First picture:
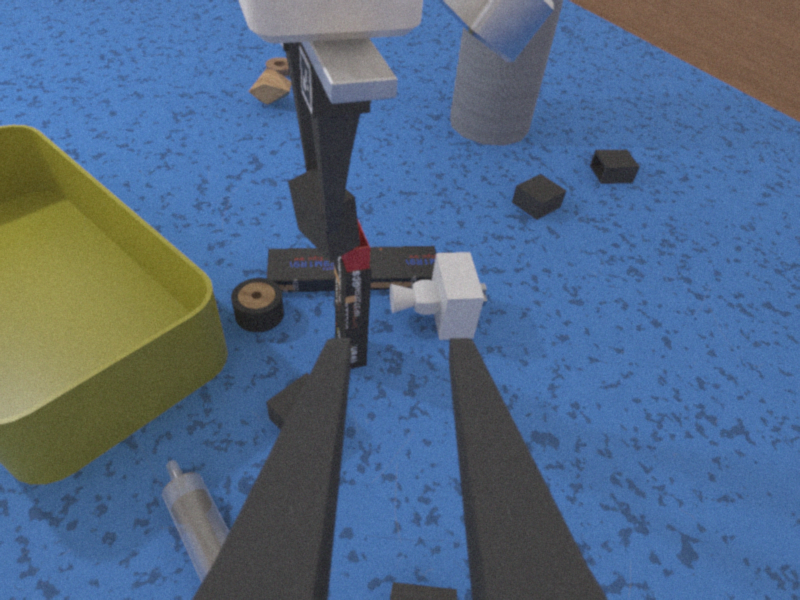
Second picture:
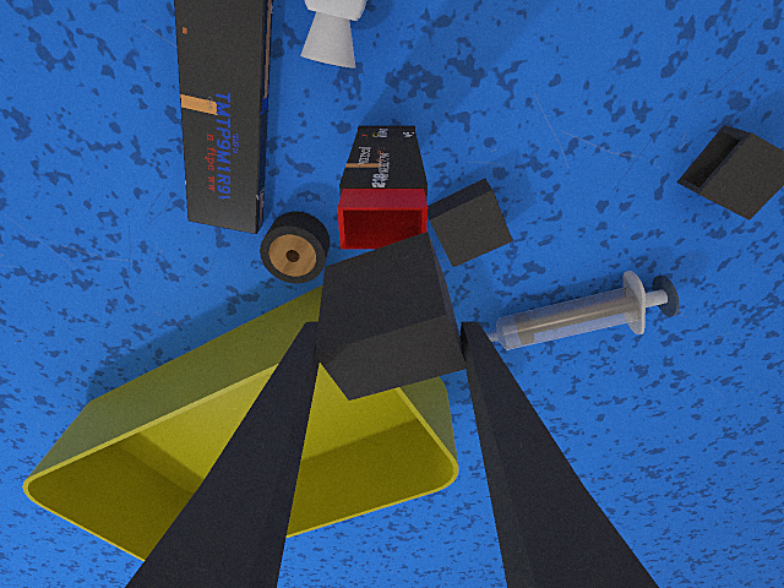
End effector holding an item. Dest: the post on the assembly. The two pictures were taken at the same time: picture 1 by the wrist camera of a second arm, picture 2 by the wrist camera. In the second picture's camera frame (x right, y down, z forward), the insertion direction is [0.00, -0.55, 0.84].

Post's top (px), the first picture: (352,234)
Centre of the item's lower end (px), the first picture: (329,237)
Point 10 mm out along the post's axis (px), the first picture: (353,217)
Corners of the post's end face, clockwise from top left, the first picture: (336,222), (357,219), (370,247), (347,251)
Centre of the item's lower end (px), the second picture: (387,273)
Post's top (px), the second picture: (382,229)
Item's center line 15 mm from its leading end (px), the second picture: (389,314)
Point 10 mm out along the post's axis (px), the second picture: (381,248)
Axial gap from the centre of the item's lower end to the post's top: 1.2 mm
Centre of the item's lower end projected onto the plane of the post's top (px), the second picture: (387,271)
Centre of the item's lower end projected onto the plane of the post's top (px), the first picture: (329,239)

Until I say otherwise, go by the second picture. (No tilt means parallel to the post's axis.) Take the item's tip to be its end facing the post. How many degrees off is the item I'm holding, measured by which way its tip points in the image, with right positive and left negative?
-3°

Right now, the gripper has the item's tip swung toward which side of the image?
Left

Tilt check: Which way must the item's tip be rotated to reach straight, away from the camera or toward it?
The tip must be rotated 7° away from the camera.

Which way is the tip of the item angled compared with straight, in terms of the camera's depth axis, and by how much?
Toward the camera, 7°

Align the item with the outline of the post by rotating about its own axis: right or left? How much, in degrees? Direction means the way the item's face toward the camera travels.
21° right

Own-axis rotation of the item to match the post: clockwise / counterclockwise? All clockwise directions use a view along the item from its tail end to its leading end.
Clockwise

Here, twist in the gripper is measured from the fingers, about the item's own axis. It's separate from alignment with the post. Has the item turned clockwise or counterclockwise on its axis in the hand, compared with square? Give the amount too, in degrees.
20° counterclockwise

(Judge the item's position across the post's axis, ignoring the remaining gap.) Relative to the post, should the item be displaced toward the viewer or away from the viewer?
Toward the viewer

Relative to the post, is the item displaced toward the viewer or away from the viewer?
Away from the viewer

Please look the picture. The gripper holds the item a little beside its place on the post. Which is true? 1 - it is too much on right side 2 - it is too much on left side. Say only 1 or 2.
1

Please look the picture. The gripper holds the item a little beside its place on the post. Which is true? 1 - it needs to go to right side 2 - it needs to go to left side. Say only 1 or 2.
2

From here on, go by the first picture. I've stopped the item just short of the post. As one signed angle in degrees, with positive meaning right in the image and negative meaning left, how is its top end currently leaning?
-6°

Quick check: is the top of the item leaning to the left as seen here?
Yes.

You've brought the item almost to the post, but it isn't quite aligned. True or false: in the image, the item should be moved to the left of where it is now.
False

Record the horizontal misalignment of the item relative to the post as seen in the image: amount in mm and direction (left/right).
11.0 mm left
